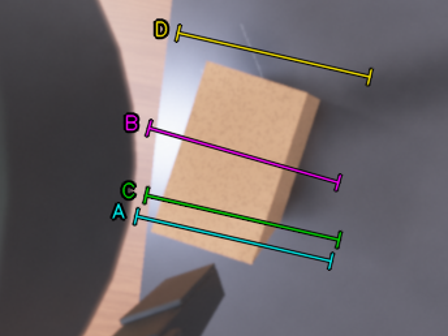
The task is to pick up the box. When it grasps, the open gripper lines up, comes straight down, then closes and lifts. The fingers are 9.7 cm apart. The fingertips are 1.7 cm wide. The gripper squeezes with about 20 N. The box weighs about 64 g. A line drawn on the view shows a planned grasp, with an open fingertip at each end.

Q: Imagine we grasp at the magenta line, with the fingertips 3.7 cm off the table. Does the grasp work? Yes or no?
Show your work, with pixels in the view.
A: Open fingertips: [149, 128] and [338, 182]
Way in: clear.
The fingers overlap it by 4.6 cm from their tips.
Width at the pads: 4.3 cm
Once gripped, the pads press on it head-on.
Weight: about 64 g
Center of mass: [249, 154], 0.2 cm horizontally from the middle of where it's gripped
The pads can hold that.
Answer: Yes
